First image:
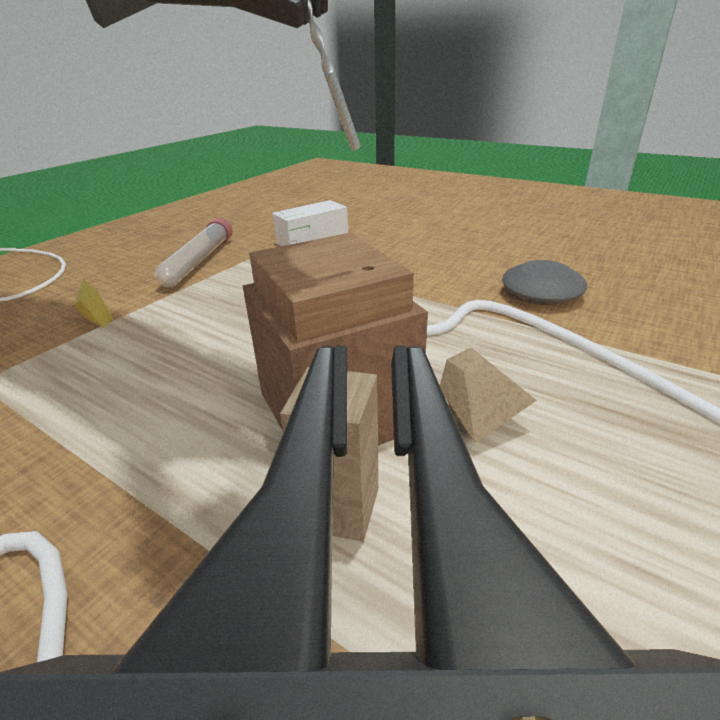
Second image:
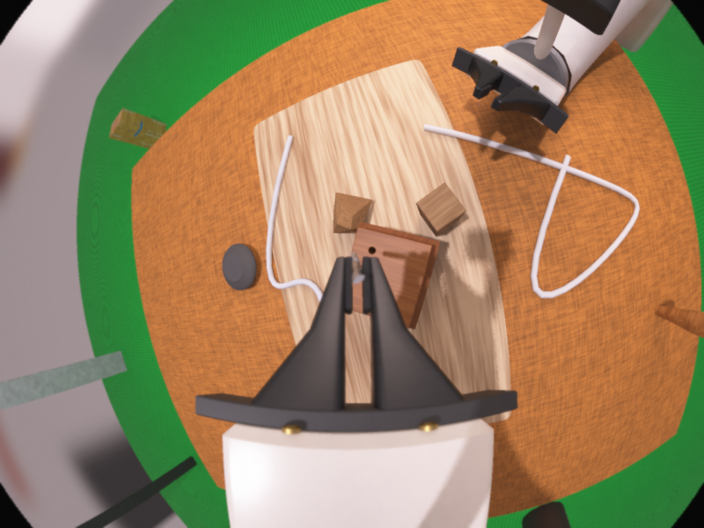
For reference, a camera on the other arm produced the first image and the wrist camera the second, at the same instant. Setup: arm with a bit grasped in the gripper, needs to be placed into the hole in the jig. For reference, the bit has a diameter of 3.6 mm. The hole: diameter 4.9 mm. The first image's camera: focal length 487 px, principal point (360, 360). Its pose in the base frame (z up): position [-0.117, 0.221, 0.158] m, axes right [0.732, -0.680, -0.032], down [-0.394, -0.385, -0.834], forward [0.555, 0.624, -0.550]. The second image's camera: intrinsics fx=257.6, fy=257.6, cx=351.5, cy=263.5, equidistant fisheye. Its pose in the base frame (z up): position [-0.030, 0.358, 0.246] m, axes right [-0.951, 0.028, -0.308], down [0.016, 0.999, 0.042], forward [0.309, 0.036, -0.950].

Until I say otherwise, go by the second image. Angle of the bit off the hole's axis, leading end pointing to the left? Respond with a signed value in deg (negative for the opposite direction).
+18.8
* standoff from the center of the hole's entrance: 45.1 mm
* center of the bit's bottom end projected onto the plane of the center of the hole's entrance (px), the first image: (360, 266)
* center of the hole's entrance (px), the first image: (367, 267)
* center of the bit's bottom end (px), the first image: (355, 148)
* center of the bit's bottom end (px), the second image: (353, 255)
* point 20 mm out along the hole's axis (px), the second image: (363, 250)
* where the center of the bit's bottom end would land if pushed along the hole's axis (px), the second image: (374, 255)
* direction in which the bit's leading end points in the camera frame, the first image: [0.34, 0.70, 0.63]
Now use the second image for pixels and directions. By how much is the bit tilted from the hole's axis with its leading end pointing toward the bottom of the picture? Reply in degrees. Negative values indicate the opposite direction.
-5.6
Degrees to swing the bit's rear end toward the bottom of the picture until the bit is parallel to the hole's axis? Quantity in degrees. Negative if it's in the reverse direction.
-5.6
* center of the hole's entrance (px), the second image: (372, 250)
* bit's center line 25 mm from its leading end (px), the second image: (355, 262)
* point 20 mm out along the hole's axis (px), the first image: (366, 218)
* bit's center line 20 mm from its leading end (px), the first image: (335, 89)
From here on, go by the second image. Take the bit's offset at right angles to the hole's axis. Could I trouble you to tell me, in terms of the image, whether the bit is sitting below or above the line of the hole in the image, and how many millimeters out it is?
Below, 2.9 mm
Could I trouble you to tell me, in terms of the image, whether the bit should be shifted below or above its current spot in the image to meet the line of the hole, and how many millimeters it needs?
Above, 2.9 mm
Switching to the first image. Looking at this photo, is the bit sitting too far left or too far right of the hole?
It's sitting too far left.
